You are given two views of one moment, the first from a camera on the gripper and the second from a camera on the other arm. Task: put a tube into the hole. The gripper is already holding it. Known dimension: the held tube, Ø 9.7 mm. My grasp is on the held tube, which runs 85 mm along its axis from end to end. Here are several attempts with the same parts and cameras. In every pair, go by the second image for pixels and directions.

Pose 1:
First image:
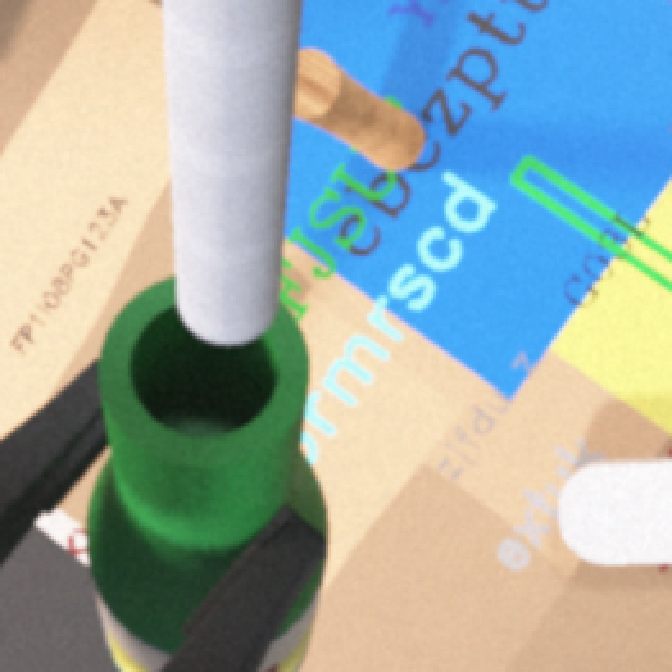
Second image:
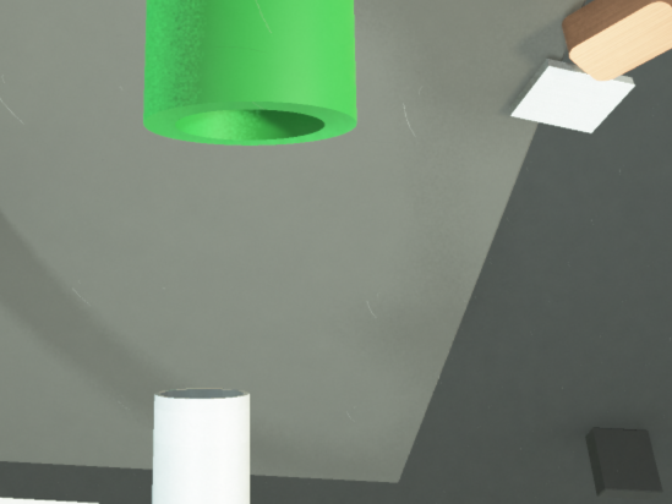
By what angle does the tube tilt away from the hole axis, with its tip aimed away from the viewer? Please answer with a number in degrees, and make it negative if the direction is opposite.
0
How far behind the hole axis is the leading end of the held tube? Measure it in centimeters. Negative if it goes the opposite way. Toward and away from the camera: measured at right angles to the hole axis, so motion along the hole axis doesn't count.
-0.17
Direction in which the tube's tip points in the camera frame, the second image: [0.00, -0.98, 0.20]
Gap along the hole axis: 2.84 cm

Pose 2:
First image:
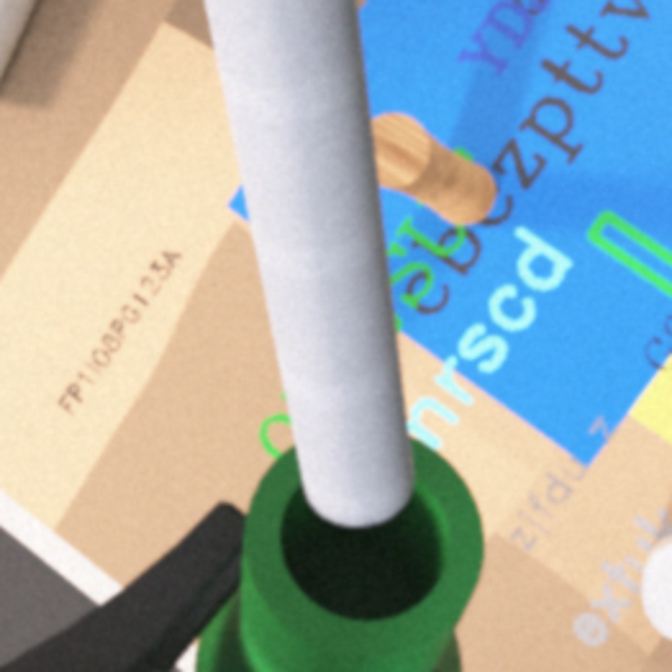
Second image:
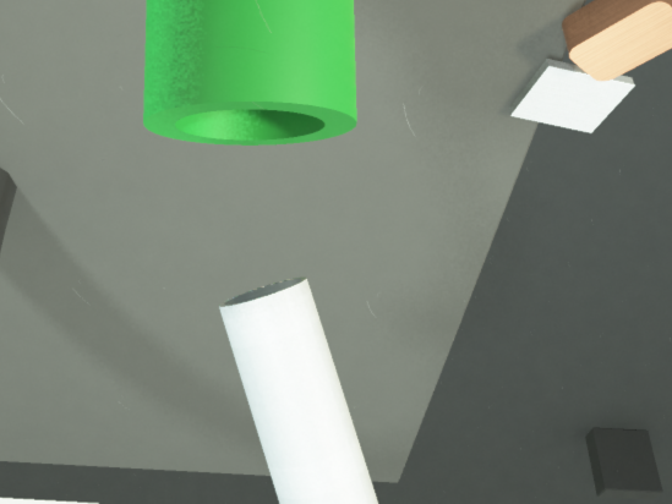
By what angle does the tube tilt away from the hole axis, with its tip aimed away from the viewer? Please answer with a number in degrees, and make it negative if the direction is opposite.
-7
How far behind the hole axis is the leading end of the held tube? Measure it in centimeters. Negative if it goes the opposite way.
-0.13
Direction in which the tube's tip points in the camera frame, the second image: [-0.30, -0.95, 0.08]
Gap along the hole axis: 1.81 cm

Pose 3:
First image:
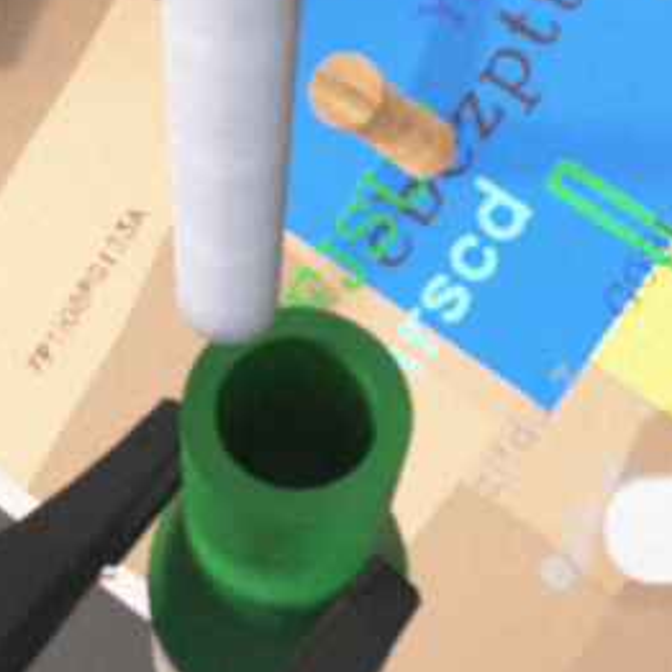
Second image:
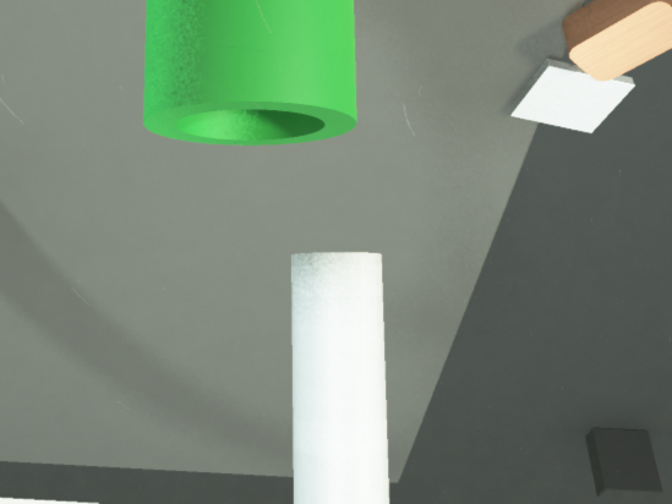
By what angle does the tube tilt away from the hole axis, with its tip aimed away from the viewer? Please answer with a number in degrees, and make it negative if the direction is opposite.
0
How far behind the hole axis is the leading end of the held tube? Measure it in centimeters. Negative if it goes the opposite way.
0.08
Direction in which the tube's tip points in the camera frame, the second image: [0.00, -0.98, 0.20]
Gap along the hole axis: 1.42 cm
